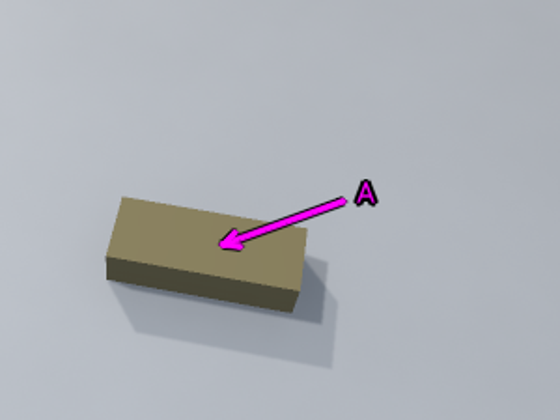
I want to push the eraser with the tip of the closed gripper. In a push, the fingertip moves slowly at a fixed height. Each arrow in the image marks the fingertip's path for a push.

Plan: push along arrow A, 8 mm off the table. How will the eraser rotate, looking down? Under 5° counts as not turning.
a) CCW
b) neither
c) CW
c
